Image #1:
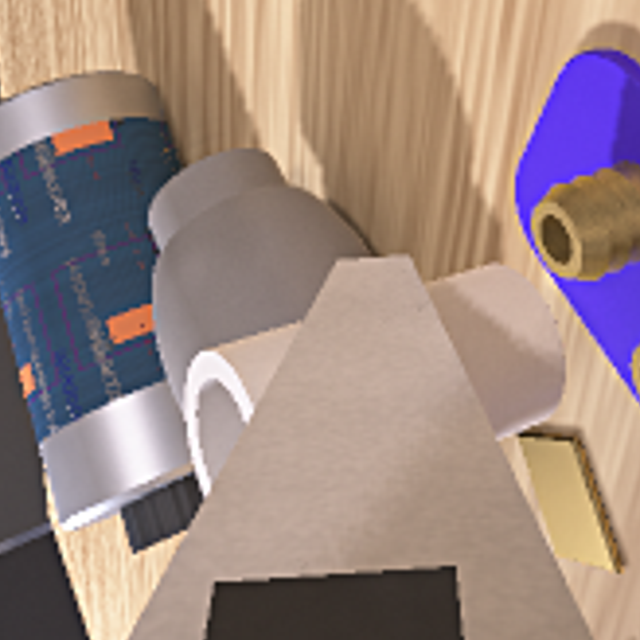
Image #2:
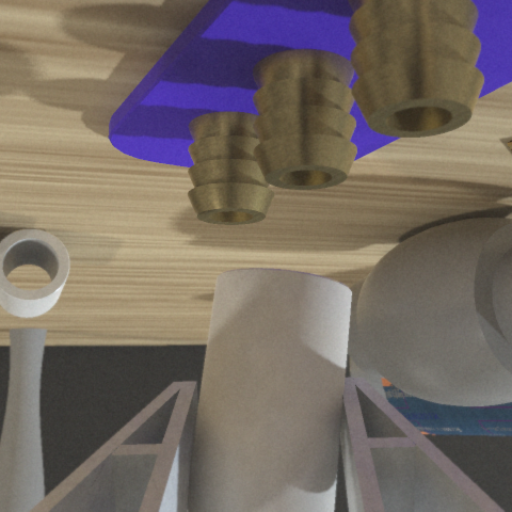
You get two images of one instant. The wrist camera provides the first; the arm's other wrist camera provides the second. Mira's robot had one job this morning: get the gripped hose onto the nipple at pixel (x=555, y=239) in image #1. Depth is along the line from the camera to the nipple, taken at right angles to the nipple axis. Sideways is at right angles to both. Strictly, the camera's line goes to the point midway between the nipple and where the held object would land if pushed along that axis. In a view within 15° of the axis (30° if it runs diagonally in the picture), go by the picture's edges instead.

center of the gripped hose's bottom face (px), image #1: (512, 341)
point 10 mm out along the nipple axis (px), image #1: (493, 263)
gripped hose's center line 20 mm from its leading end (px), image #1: (377, 391)
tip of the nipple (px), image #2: (231, 216)
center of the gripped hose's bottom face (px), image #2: (284, 285)
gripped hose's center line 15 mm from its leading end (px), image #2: (272, 394)
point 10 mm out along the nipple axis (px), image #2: (231, 282)
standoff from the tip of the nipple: 11 mm
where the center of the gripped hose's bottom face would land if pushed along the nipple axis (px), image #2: (283, 207)
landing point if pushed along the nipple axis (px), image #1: (582, 310)
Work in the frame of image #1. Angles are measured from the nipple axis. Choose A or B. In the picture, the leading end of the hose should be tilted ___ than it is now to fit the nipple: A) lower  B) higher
B
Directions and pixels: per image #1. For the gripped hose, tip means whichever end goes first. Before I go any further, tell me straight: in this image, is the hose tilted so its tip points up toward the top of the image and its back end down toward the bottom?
No
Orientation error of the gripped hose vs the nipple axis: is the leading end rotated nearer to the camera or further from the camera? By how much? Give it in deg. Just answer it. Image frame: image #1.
8 degrees further
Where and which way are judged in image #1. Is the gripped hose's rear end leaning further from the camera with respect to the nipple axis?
no
